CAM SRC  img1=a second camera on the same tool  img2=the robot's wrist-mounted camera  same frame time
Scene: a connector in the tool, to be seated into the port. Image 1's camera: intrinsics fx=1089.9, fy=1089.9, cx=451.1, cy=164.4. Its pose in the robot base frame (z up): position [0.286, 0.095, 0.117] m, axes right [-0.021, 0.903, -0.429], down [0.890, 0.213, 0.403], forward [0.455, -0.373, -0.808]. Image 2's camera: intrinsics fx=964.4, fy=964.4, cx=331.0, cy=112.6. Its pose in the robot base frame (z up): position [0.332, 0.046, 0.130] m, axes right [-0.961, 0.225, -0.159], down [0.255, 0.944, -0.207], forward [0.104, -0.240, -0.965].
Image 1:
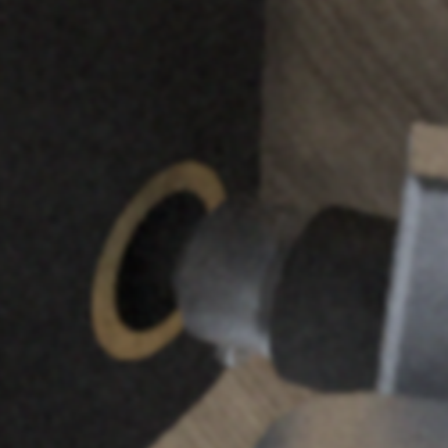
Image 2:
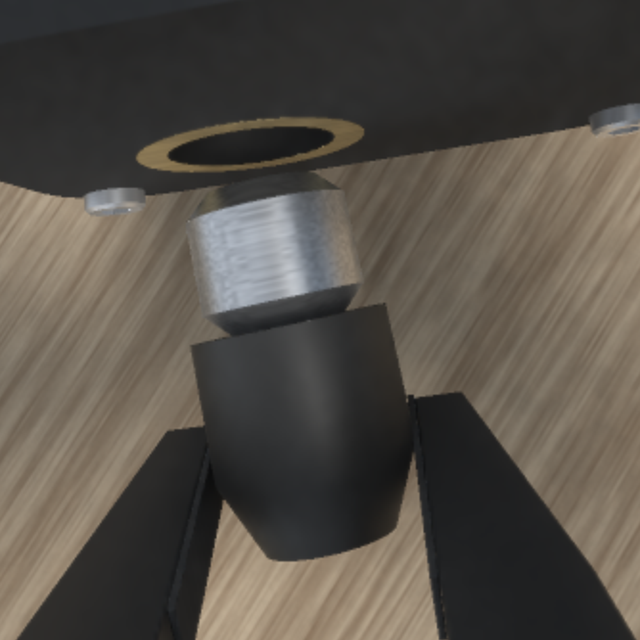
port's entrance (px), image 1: [164, 261]
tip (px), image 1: [204, 261]
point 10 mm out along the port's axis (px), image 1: [240, 291]
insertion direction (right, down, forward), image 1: [-0.90, -0.30, 0.33]
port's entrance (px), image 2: [251, 147]
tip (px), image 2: [260, 185]
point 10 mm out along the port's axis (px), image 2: [263, 247]
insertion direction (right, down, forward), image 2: [-0.13, -0.96, 0.23]
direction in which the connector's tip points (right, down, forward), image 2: [-0.21, -0.96, 0.19]
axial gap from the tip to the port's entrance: 3.5 mm
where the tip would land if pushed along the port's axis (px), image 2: [256, 151]
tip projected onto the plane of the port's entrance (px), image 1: [179, 251]
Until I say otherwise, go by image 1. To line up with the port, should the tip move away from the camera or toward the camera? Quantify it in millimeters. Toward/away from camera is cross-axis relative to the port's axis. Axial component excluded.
toward, 2.0 mm
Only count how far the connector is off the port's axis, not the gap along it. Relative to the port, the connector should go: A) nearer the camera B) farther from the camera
A
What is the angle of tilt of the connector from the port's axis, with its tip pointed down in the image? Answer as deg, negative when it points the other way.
+4.9
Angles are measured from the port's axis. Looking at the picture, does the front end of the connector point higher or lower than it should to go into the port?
lower
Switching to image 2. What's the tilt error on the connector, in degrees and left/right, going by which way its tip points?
4.6° left
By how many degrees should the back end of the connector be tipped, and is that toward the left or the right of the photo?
4.6°, toward the left.
